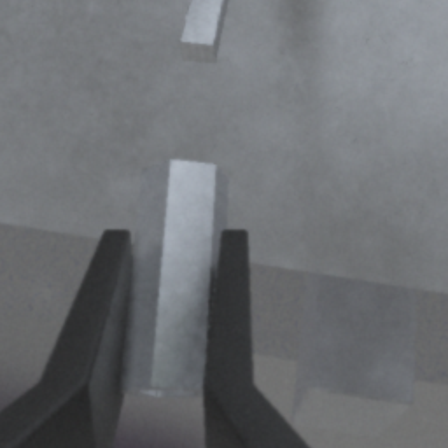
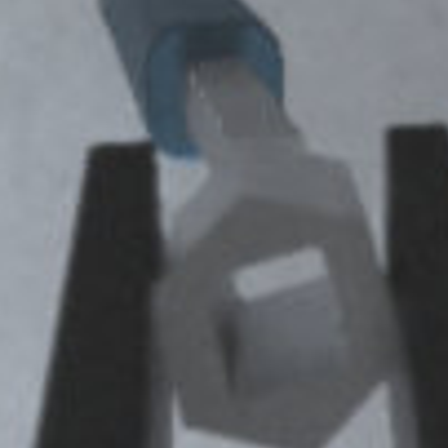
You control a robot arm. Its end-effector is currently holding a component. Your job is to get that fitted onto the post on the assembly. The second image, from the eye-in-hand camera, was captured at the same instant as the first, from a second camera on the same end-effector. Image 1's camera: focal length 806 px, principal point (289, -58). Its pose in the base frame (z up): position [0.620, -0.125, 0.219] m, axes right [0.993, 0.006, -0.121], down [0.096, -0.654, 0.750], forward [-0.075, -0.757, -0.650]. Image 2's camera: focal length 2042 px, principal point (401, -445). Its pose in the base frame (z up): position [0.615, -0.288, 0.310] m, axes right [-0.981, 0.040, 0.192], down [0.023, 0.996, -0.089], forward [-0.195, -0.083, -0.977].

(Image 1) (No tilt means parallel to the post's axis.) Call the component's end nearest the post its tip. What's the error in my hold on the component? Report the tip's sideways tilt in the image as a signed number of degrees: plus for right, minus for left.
-8°
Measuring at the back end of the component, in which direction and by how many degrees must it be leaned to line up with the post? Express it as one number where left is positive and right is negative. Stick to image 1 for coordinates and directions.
+8°
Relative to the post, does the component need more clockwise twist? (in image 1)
Yes.
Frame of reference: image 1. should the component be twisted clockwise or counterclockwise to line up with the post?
clockwise
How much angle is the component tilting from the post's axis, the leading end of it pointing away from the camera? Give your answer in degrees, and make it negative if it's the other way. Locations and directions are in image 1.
-4
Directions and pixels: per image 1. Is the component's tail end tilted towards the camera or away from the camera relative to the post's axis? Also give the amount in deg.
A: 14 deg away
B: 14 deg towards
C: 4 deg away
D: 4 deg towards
C
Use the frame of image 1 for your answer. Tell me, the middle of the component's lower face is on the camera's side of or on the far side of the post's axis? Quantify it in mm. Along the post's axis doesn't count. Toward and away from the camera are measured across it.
0.2 mm to the far side
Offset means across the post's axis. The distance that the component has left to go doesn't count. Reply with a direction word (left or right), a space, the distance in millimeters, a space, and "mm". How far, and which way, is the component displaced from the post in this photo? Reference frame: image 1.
right 2.7 mm
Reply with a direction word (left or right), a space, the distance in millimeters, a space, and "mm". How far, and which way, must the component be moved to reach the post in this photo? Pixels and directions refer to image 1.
left 2.7 mm
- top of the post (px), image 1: (197, 52)
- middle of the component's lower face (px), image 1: (186, 173)
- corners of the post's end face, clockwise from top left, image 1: (179, 41), (213, 44), (215, 63), (182, 60)
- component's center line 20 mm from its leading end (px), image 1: (176, 302)
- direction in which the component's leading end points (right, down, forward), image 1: [0.00, -0.82, 0.58]
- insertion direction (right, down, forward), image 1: [0.12, -0.75, 0.65]
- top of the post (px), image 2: (268, 177)
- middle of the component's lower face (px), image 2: (274, 239)
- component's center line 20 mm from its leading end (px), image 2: (276, 287)
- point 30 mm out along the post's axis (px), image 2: (326, 270)
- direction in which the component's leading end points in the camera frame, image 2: [-0.07, 0.18, 0.98]
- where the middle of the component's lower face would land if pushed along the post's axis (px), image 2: (237, 171)
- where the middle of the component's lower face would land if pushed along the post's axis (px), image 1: (211, 56)
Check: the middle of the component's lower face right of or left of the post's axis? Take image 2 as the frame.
left
